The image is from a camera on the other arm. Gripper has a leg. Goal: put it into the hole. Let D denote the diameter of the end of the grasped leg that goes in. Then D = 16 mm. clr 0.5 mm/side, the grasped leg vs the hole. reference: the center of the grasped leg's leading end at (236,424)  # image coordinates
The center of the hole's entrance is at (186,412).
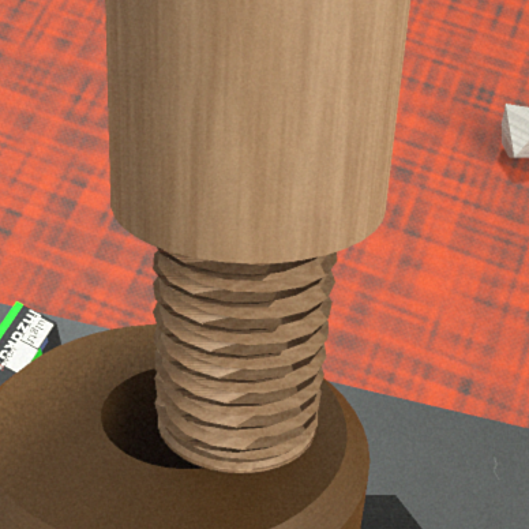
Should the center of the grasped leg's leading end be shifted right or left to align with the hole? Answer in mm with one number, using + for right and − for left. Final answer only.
-5.0
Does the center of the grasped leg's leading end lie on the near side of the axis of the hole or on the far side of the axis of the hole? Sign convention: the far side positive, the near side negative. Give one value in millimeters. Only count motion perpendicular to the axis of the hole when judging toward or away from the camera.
-1.8
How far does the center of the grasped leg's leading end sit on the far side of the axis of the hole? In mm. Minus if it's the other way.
-1.8
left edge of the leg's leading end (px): (162,422)
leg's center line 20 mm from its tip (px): (244,240)
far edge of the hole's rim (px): (189,364)
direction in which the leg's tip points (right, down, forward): [0.01, 0.83, 0.56]
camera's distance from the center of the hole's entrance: 9.0 cm
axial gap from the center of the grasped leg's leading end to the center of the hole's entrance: 0.2 mm
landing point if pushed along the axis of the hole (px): (236,425)
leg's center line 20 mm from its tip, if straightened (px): (244,240)
